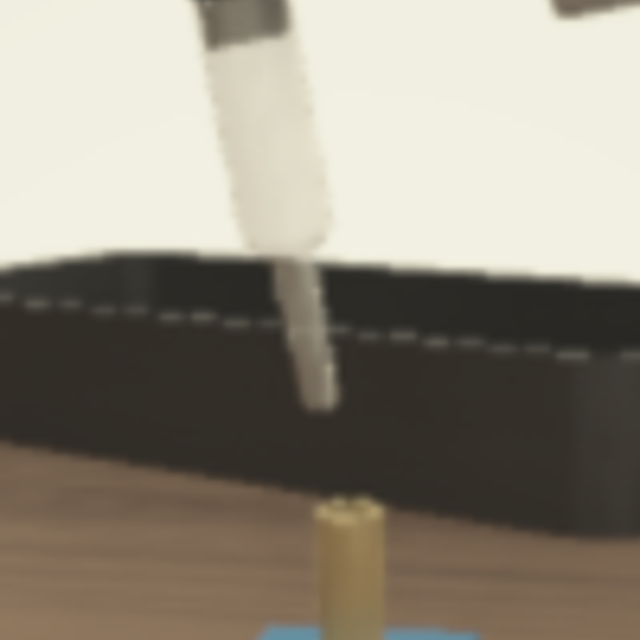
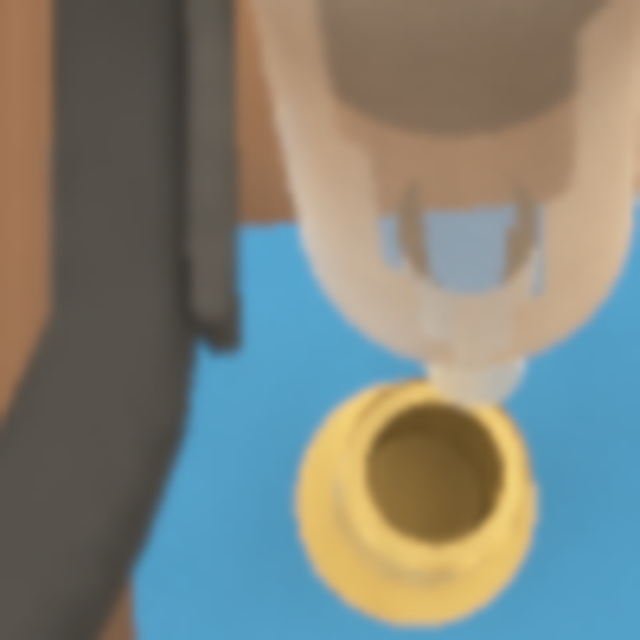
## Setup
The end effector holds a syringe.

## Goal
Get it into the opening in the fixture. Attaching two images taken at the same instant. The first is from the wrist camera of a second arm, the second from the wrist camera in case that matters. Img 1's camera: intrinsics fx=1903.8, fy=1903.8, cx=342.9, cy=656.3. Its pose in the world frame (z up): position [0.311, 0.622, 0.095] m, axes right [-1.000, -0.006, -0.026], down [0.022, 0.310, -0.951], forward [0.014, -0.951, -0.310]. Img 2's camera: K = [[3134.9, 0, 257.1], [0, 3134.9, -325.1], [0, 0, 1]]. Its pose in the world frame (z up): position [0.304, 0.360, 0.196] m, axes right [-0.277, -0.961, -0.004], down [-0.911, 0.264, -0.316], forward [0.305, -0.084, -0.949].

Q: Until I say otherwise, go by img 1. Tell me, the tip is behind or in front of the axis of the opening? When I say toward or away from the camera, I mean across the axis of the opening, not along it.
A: Behind

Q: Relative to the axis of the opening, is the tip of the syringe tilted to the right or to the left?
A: Right

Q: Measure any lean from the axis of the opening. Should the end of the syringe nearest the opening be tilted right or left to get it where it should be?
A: left

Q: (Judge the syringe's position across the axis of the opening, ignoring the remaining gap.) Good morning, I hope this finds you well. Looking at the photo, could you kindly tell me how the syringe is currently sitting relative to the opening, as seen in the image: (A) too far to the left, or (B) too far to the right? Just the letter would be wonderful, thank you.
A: A

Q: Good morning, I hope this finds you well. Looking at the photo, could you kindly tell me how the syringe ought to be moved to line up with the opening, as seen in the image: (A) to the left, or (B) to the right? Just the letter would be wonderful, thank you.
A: B

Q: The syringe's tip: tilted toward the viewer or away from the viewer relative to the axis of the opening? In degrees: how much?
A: 1 degree away

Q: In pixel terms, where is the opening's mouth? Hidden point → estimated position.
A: (349, 509)

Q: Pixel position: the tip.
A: (321, 403)

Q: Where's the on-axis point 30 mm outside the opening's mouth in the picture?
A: (343, 304)

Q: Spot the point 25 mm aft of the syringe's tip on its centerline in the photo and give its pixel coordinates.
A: (287, 232)

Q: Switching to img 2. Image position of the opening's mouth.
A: (435, 472)

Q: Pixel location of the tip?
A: (474, 357)

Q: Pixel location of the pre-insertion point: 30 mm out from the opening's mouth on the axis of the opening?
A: (469, 420)

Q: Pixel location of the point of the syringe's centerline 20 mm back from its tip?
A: (467, 235)

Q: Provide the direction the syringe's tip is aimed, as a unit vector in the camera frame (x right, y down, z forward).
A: [0.08, 0.45, 0.89]

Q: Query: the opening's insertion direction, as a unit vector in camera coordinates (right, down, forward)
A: [0.00, 0.32, 0.95]

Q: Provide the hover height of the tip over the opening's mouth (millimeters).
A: 15

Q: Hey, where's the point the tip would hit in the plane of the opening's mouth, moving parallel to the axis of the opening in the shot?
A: (456, 390)

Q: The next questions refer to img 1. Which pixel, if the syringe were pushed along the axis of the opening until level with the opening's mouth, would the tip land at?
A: (324, 506)

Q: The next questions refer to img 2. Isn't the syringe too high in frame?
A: Yes

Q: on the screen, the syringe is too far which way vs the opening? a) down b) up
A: b

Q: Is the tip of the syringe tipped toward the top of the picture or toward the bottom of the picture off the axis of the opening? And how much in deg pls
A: 8 degrees down

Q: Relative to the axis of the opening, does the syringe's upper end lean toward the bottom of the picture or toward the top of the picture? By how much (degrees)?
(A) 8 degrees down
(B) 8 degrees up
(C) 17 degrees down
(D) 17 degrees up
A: B

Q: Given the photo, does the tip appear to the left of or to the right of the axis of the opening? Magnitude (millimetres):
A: 1 mm right
